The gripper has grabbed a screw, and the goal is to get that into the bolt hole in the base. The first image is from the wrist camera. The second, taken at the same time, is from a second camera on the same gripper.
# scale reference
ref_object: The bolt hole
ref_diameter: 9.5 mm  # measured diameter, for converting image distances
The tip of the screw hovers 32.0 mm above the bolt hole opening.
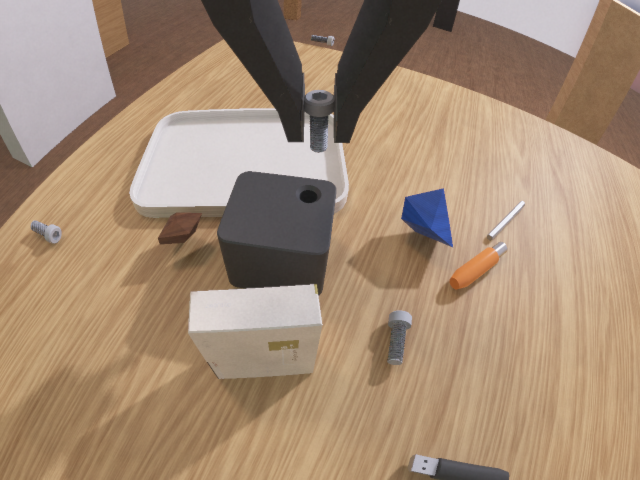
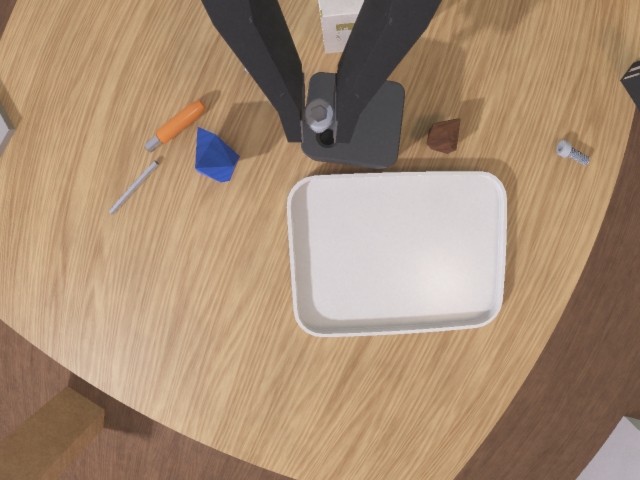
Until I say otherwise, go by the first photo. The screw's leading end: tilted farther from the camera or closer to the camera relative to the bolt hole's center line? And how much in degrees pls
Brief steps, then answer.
If it were straight, the screw would be seen about 52° from end-on
It's seen about 50° from end-on
Its top leans 52 - 50 = 2° closer to the camera, so its leading end points farther from the camera
So: Farther, 2°

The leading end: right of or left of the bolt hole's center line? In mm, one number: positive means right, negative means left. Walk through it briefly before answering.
Leading end at x=318, y=147, bolt hole at x=308, y=193
Gap along the axis ≈ 32.0 mm
Pushed straight in, it lands at x=314, y=196
Its miss has a component of 5.9 px right
Scale that way ≈ 1.95 px/mm
Offset = 5.9 / 1.95 = 3.0 mm
So: 3.0

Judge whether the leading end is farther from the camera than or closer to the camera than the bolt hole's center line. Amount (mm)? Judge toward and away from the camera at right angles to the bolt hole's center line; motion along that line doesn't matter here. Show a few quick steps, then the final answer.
Leading end at x=318, y=147, bolt hole at x=308, y=193
Gap along the axis ≈ 32.0 mm
Pushed straight in, it lands at x=314, y=196
Its miss has a component of 2.1 px closer to the camera
Scale that way ≈ 1.4 px/mm
Offset = 2.1 / 1.4 = 1.5 mm
So: Closer, 1.5 mm

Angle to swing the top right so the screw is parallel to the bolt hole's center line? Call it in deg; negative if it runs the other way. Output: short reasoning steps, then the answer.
Leading end at x=318, y=147
20 mm back along its center line: x=319, y=110
If it were straight, that would be at x=322, y=110
The difference has a component of 2.9 px left
At about 2.42 px/mm, that's 2.9 / 2.42 = 1.2 mm
Its top leans asin(1.2 / 20) = 3° that way, so its leading end points right
So: 3
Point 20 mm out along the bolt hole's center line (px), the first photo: x=310, y=164
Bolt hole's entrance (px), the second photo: x=327, y=136
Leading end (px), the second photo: x=318, y=124
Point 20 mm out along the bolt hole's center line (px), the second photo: x=326, y=131
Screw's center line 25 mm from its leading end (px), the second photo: x=319, y=114
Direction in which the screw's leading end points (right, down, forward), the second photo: [0.00, -0.15, 0.99]
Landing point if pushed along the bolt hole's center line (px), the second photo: x=322, y=133

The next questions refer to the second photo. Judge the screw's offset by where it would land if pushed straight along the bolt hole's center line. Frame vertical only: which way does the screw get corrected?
Toward the bottom

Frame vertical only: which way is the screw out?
Toward the top
